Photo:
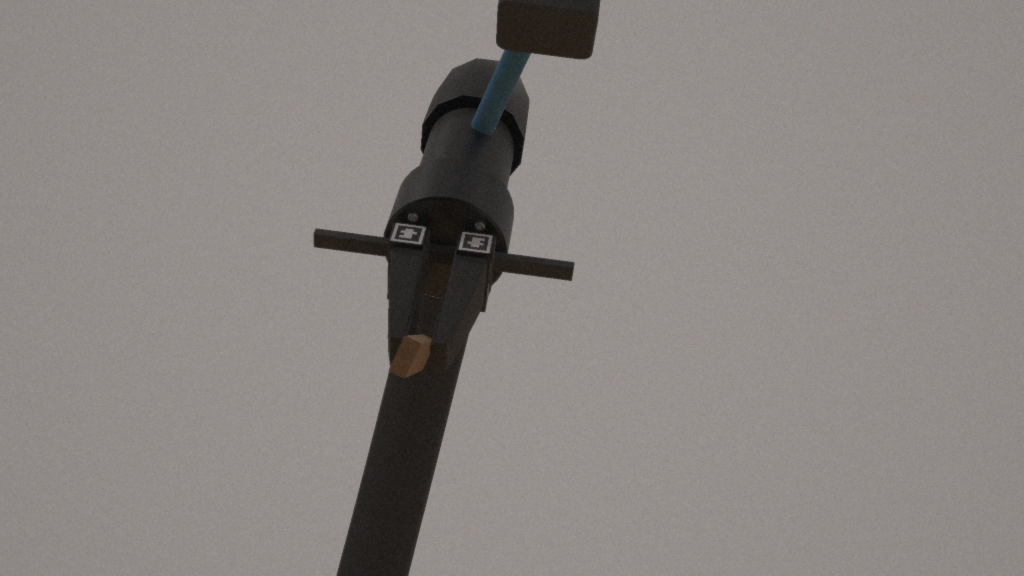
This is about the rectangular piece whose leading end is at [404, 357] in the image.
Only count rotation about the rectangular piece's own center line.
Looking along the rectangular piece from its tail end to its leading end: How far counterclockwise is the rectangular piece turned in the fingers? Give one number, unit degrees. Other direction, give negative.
18
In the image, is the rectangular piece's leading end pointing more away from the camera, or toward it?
Toward
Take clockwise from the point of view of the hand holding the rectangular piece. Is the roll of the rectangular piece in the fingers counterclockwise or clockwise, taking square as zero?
Counterclockwise
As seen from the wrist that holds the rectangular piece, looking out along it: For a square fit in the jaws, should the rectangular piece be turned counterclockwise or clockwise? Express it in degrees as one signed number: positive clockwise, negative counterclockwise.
18
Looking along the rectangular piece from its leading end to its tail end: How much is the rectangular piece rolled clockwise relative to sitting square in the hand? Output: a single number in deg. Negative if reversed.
18
